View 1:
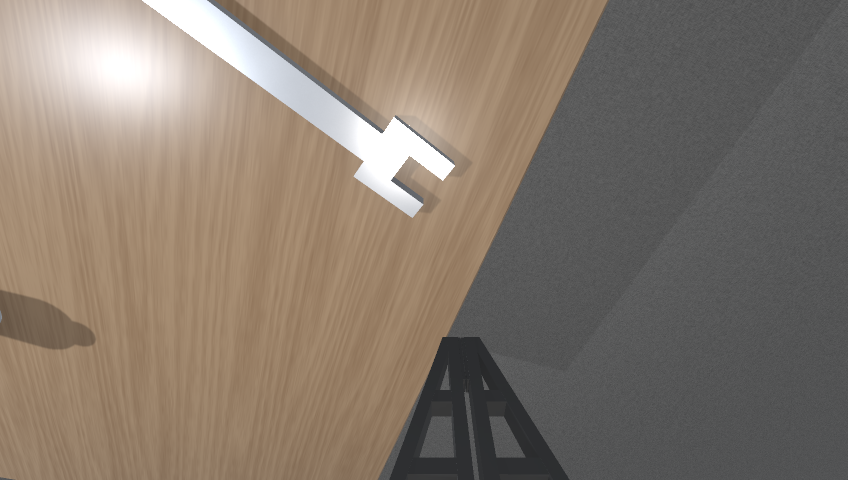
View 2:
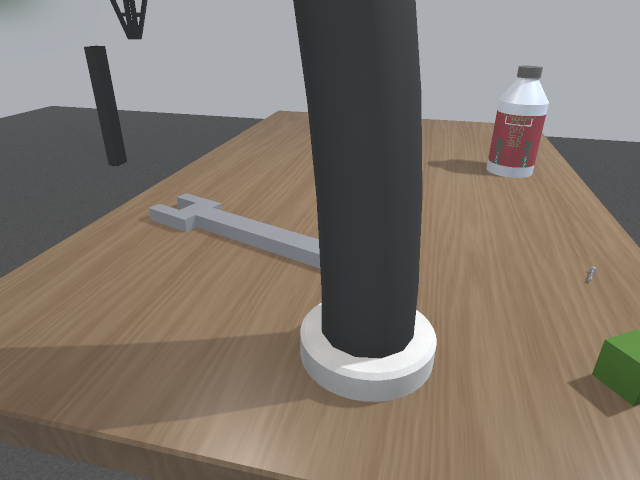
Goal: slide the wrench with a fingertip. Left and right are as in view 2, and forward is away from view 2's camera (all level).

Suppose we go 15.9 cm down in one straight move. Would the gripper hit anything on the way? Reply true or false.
false
